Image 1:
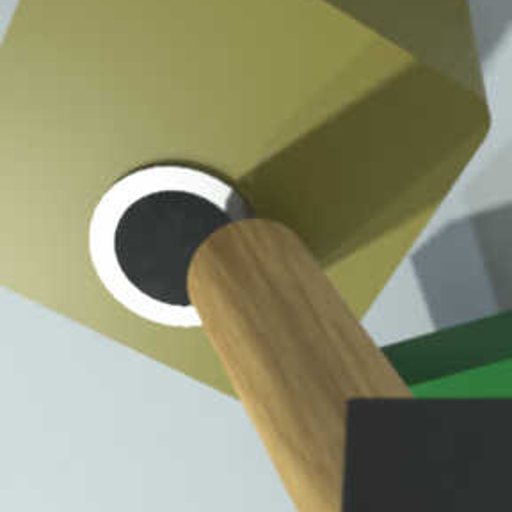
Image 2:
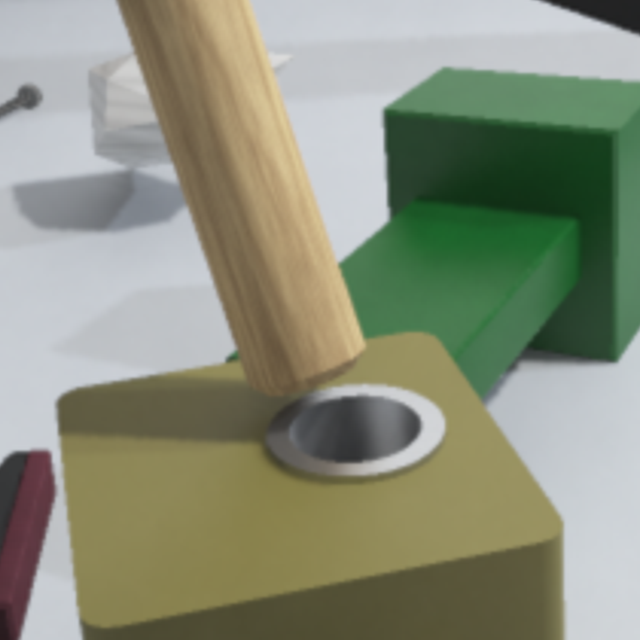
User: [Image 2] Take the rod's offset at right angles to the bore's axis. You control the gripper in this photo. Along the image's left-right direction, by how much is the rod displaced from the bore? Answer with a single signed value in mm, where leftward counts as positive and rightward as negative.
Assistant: +5.7 mm
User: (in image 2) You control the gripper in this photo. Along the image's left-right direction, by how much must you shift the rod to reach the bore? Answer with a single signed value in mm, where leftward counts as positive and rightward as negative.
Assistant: -5.7 mm
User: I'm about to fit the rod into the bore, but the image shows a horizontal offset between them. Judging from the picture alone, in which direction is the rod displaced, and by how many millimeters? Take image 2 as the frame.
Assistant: Left, 5.7 mm.
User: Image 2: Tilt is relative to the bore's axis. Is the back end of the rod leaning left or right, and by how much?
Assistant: Left, 14.0°
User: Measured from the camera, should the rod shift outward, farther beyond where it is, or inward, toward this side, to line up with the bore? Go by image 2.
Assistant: Inward
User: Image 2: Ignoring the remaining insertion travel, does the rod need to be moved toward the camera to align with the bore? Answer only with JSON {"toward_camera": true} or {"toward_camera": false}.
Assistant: {"toward_camera": true}
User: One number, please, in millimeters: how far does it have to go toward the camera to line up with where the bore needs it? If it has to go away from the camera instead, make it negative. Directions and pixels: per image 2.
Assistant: +8.1 mm
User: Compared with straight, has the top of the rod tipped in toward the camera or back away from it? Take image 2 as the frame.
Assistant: It has tipped 15.3 degrees back away from the camera.
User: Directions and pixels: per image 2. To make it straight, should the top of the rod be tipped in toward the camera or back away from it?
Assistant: It should be tipped 15.3 degrees in toward the camera.
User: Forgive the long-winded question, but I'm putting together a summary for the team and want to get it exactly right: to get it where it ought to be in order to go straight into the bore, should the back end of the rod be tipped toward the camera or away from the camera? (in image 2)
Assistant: Toward
